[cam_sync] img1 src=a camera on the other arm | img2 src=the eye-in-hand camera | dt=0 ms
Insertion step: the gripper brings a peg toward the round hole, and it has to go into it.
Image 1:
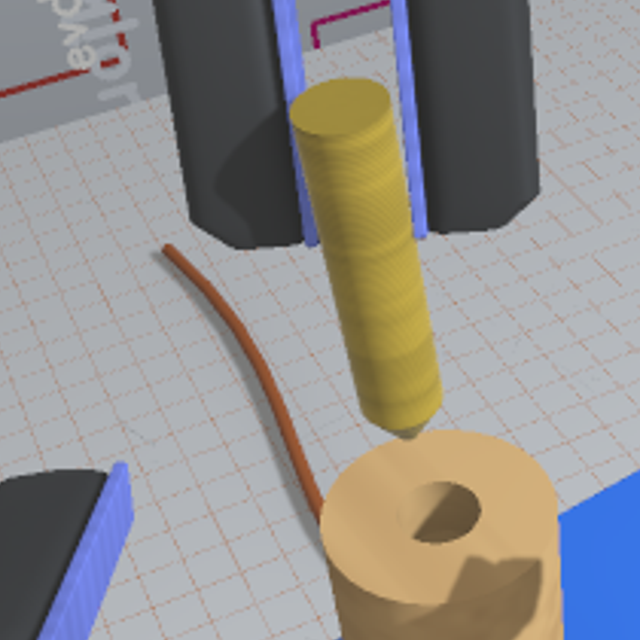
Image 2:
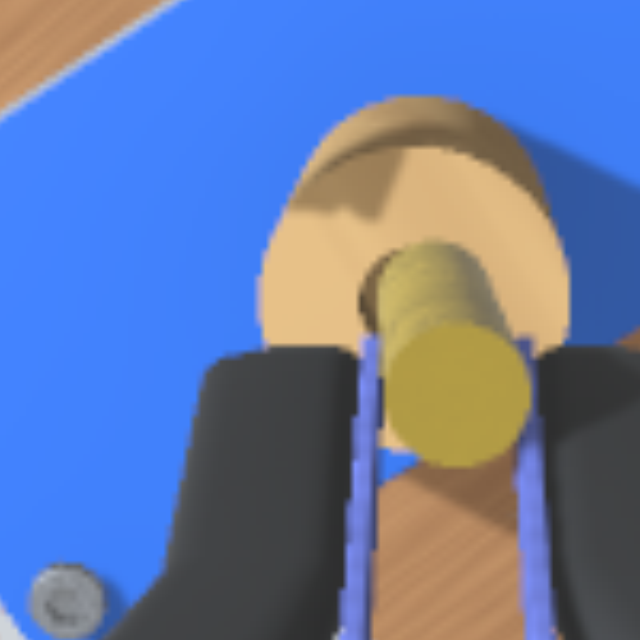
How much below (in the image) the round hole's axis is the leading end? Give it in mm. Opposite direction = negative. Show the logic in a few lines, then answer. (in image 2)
Leading end at x=432, y=285, round hole at x=414, y=301
Gap along the axis ≈ 12.5 mm
Pushed straight in, it lands at x=433, y=245
Its miss has a component of 55.9 px up in the image
Scale that way ≈ 15.47 px/mm
Offset = 55.9 / 15.47 = 3.6 mm
Answer: -3.6
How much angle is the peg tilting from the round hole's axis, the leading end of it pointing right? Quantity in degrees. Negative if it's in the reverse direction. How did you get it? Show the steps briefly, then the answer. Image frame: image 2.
Leading end at x=432, y=285
20 mm back along its center line: x=447, y=353
If it were straight, that would be at x=428, y=372
The difference has a component of 18.9 px right
At about 21.18 px/mm, that's 18.9 / 21.18 = 0.9 mm
Its rear end leans asin(0.9 / 20) = 3° that way, so its leading end points left
Answer: -3
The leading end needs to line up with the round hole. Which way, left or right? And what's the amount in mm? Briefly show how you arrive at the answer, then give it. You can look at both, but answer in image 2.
Leading end at x=432, y=285, round hole at x=414, y=301
Gap along the axis ≈ 12.5 mm
Pushed straight in, it lands at x=433, y=245
Its miss has a component of 19.5 px right
Scale that way ≈ 15.78 px/mm
Offset = 19.5 / 15.78 = 1.2 mm
Answer: 1.2 mm left
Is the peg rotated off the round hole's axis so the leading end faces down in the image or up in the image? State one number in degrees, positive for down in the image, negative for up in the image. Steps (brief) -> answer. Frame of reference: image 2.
Leading end at x=432, y=285
20 mm back along its center line: x=447, y=353
If it were straight, that would be at x=428, y=372
The difference has a component of 18.3 px up in the image
At about 20.54 px/mm, that's 18.3 / 20.54 = 0.9 mm
Its rear end leans asin(0.9 / 20) = 3° that way, so its leading end points down in the image
Answer: 3
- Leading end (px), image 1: x=408, y=433
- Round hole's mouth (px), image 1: x=438, y=511
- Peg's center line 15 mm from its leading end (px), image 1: x=377, y=283
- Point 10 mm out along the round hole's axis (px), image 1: x=427, y=424
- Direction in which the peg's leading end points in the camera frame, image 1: [0.12, 0.70, 0.70]
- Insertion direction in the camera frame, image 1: [0.08, 0.74, 0.67]
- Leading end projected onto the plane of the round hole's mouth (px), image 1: x=424, y=545
